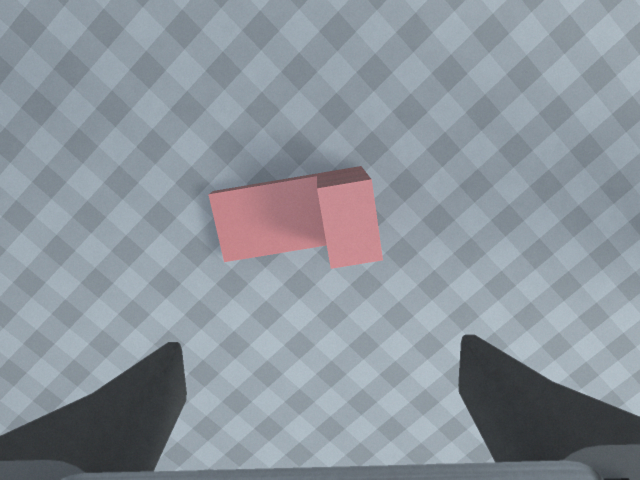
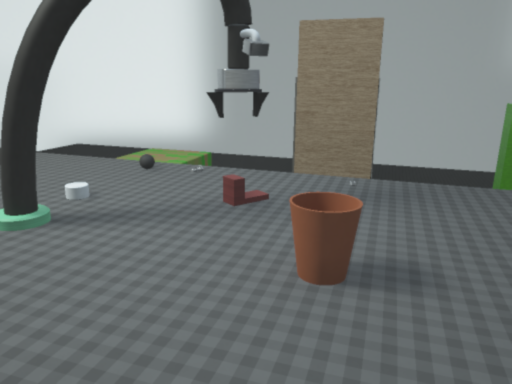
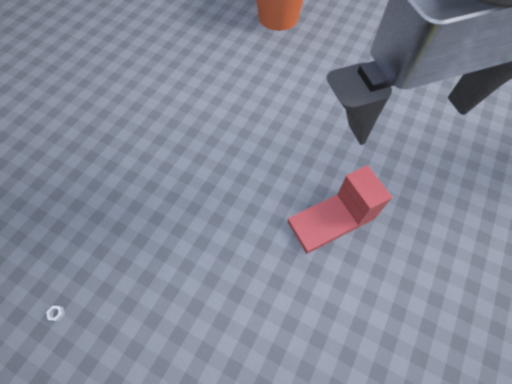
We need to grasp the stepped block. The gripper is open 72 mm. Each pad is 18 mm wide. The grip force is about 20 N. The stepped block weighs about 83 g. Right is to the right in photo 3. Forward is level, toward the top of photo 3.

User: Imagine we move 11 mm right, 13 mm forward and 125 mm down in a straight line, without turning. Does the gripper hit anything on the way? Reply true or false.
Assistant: false
